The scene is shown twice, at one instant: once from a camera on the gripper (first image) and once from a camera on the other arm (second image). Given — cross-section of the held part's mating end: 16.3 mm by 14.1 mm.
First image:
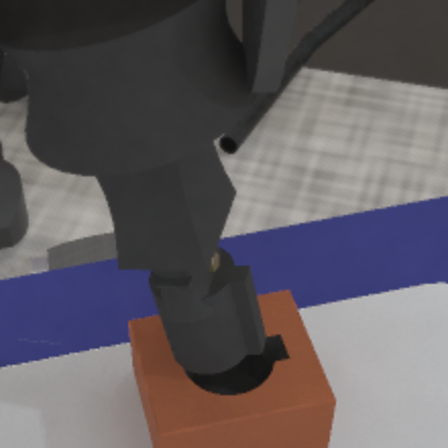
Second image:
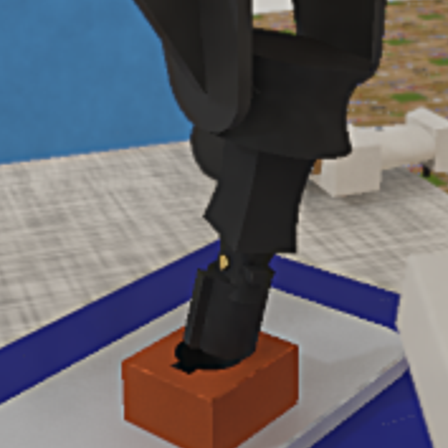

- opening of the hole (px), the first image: (227, 357)
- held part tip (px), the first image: (212, 345)
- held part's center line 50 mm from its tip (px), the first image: (140, 99)
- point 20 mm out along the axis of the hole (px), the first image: (229, 280)
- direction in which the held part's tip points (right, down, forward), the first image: [0.25, 0.71, 0.66]
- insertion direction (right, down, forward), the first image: [0.06, 0.65, 0.76]
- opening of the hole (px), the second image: (210, 351)
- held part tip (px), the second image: (223, 344)
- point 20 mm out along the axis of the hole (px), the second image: (208, 269)
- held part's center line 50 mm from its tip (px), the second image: (272, 130)
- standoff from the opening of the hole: 1.6 mm
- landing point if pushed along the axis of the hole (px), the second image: (223, 350)
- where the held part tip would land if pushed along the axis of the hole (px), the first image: (212, 351)
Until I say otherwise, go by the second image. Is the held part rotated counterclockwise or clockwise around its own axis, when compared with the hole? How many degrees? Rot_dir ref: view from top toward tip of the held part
clockwise, 28.1 degrees
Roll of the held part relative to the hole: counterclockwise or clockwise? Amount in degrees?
clockwise, 28.1 degrees
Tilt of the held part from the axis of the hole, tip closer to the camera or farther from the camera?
closer
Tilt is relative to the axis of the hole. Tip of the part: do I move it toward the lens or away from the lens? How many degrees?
Away from the lens, 2.3°
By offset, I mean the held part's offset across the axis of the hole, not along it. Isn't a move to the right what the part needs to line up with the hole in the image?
No
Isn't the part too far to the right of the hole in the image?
Yes
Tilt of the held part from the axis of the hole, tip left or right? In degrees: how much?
left, 12.5 degrees
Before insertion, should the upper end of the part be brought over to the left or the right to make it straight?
left
